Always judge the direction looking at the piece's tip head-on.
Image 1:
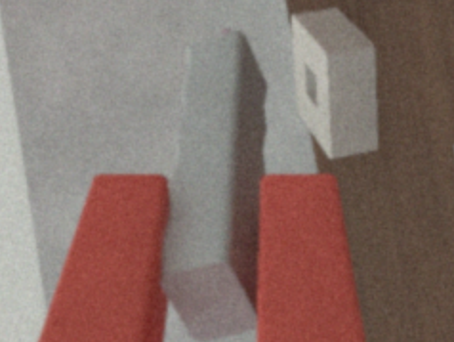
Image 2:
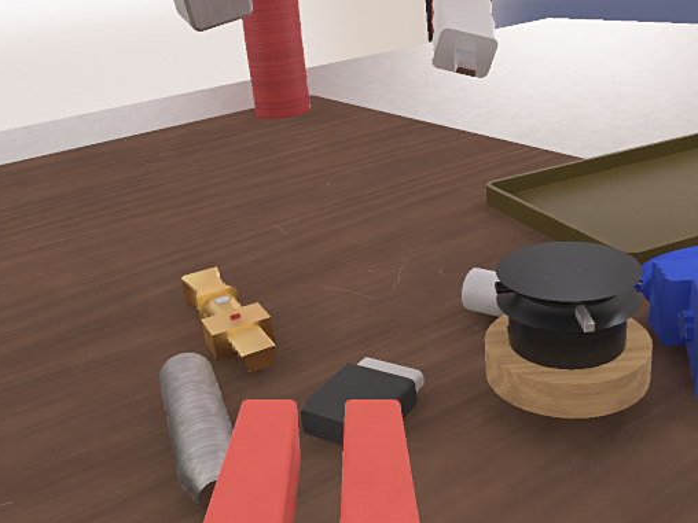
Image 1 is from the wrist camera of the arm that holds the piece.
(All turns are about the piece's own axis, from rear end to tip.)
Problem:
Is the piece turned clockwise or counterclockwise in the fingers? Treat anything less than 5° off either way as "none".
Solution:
clockwise
